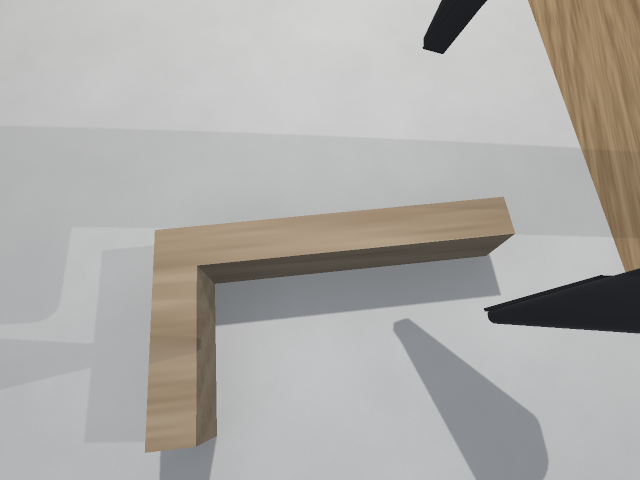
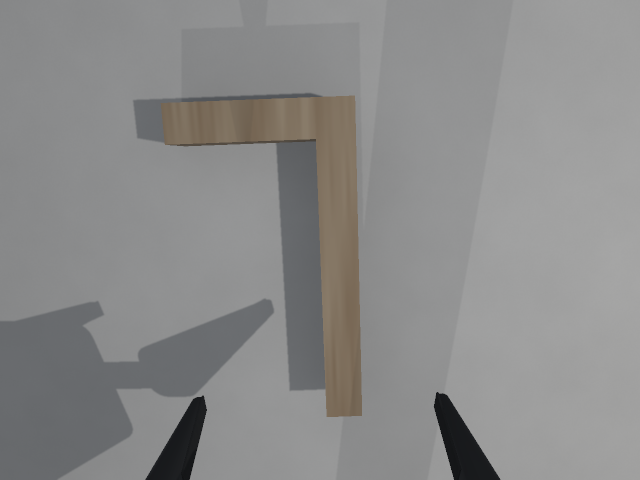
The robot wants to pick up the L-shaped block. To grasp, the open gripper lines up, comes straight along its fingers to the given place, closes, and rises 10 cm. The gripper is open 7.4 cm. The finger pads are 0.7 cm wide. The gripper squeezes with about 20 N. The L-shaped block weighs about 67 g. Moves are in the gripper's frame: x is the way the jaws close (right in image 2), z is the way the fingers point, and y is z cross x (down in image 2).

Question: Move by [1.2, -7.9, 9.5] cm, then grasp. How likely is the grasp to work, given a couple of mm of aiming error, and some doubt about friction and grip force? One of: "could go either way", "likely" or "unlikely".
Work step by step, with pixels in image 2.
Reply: Open fingertips: [255, 85] and [433, 82]
Their height above the table: 3.3 cm
Way in: clear.
Between the pads: nothing. They close 0.6 cm to the side of it.
Answer: unlikely
